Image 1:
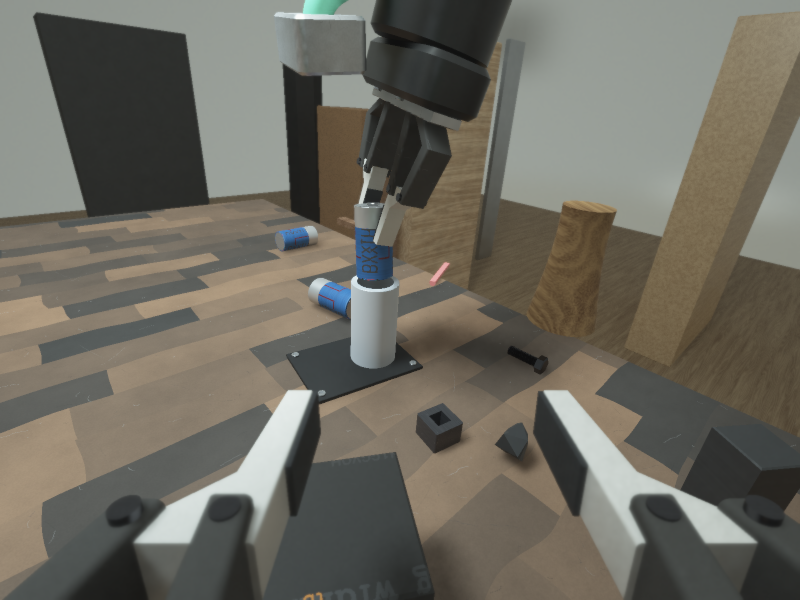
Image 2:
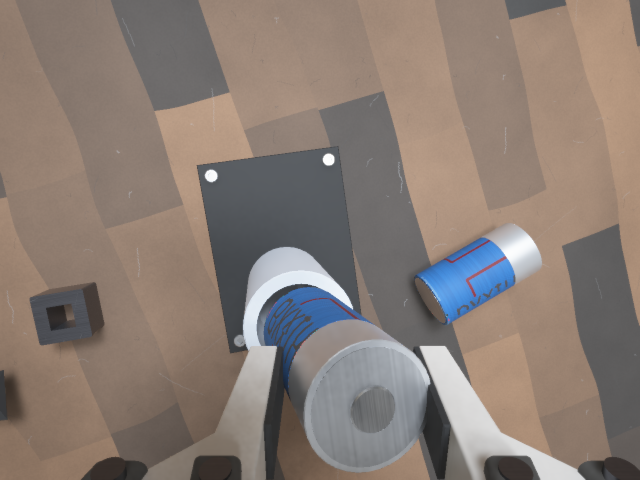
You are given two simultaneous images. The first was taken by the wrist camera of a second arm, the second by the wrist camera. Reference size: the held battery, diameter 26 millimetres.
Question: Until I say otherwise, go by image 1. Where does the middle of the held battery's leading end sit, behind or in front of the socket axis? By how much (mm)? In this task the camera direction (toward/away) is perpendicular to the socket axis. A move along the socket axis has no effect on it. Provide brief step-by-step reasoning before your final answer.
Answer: Image 1: tip at [374, 275], socket at [375, 281]
Image 2: tip at [306, 329], socket at [300, 326]
Let g be the gap along the axis, d the offset away from image 1's camera, and s the offset to the right in image 1
s ≈ -0.6 mm
In image 1 it looks 3.9 mm out along the axis: 0.92 g + 0.4 d = 3.9
In image 2 it looks 1.5 mm across the axis (right is positive): 0.78 d - 0.63 s = 1.5
Solving: g = 3.6 mm, d = 1.4 mm
Answer: 1.4 mm behind

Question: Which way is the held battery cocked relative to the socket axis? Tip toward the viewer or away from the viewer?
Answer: toward

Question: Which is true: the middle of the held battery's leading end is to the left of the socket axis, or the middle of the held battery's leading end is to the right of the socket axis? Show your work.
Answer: Tip at [374, 275], socket at [375, 281]
Gap along the axis ≈ 3.7 mm
Pushed straight in, it lands at [374, 280]
Its miss has a component of 0.9 px to the left
Scale that way ≈ 1.39 px/mm
Offset = 0.9 / 1.39 = 0.6 mm
Answer: left

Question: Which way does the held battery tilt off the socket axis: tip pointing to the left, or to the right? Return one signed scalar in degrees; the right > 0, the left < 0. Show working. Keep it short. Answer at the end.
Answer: Tip at [374, 275]
50 mm back along its center line: [373, 204]
If it were straight, that would be at [377, 206]
The difference has a component of 3.8 px to the left
At about 1.49 px/mm, that's 3.8 / 1.49 = 2.6 mm
Its back end leans asin(2.6 / 50) = 3° that way, so its tip points to the right
Answer: 3
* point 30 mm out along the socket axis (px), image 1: [376, 241]
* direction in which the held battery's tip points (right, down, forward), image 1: [0.00, 0.95, 0.31]
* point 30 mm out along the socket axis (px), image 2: [312, 363]
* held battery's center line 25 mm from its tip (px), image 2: [331, 359]
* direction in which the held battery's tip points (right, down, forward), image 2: [-0.27, -0.09, 0.96]
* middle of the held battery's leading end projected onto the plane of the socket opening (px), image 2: [305, 326]
